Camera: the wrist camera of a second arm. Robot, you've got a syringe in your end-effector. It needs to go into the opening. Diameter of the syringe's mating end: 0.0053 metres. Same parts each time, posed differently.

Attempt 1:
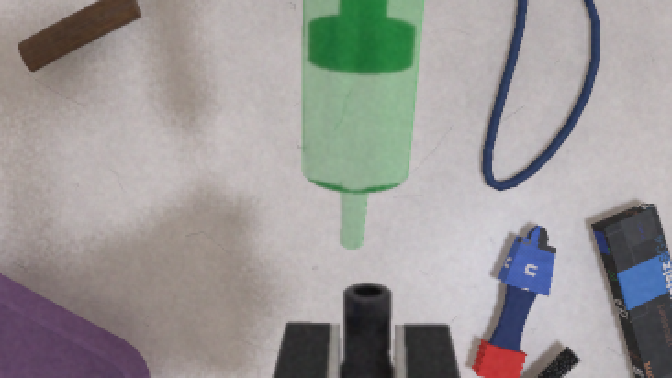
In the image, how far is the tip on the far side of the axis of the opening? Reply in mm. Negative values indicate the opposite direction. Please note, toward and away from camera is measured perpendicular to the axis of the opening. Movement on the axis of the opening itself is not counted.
1.5

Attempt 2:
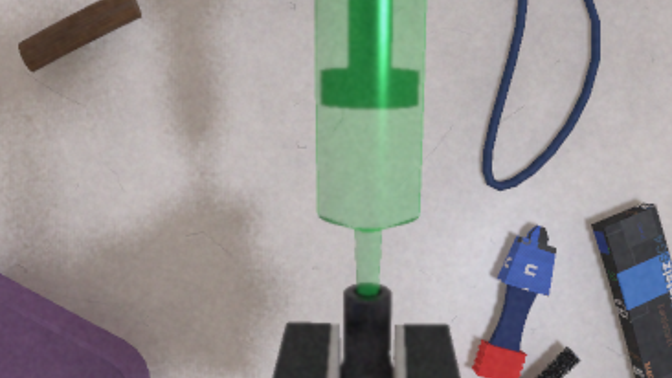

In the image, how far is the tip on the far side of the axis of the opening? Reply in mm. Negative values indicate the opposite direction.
0.0

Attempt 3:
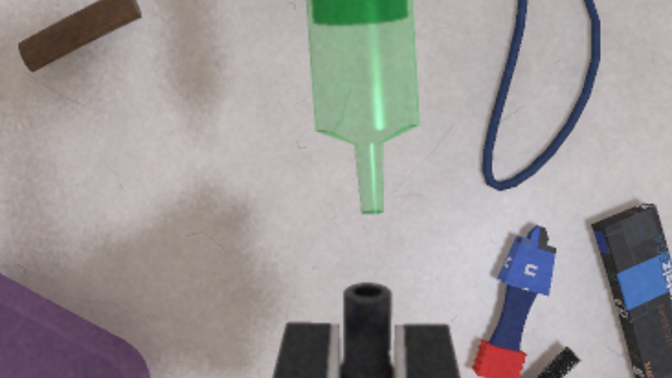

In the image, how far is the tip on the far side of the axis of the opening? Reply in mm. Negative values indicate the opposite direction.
1.3

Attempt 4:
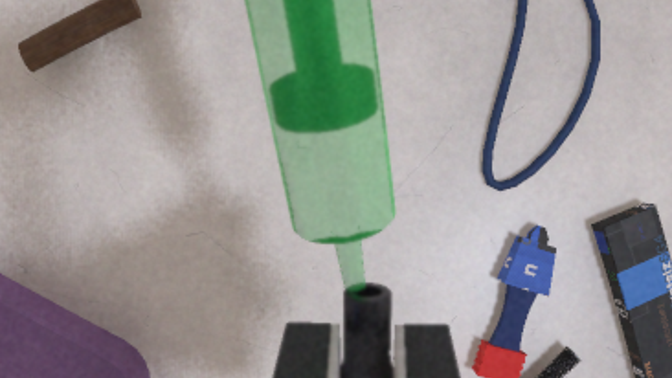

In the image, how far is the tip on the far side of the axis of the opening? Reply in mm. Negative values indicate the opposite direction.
1.7

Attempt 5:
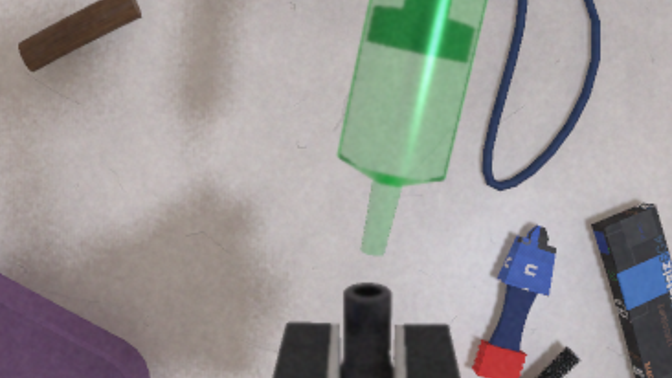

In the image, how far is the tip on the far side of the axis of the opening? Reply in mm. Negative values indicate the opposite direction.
-6.7

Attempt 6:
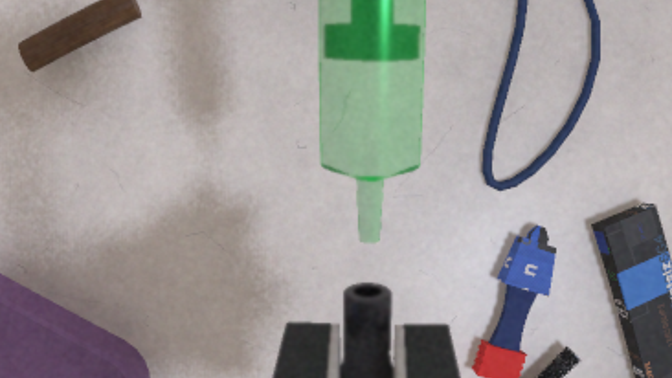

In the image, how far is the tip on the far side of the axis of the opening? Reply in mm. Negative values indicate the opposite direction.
6.8

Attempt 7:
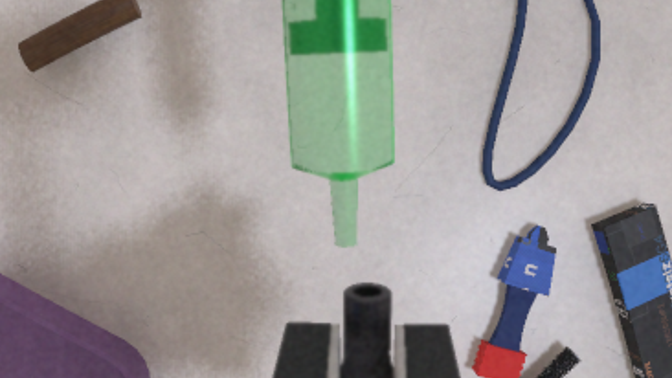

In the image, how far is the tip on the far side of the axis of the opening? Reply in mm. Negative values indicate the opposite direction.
1.8
